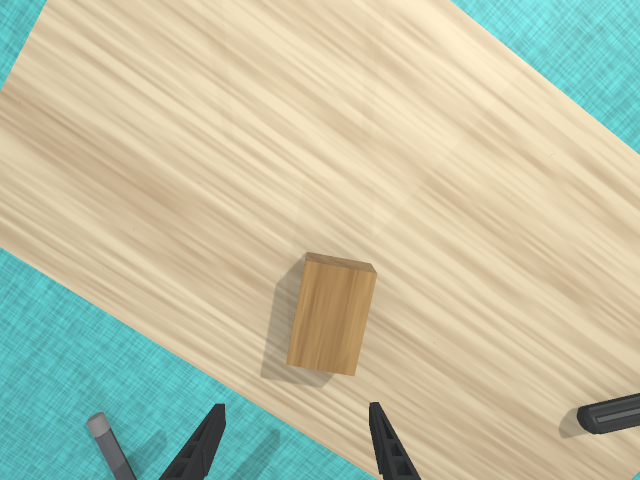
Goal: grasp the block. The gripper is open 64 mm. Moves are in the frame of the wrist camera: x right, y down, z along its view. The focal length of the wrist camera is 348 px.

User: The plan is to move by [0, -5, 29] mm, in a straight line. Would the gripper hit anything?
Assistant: No.

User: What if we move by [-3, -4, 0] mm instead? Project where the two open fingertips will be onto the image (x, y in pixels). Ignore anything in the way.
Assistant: [219, 405] and [363, 404]

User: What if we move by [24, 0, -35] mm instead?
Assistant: [267, 466] and [452, 464]

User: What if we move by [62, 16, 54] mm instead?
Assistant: [353, 395] and [459, 394]

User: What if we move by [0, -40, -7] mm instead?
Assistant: [221, 328] and [371, 327]

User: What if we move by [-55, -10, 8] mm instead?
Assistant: [113, 384] and [250, 383]
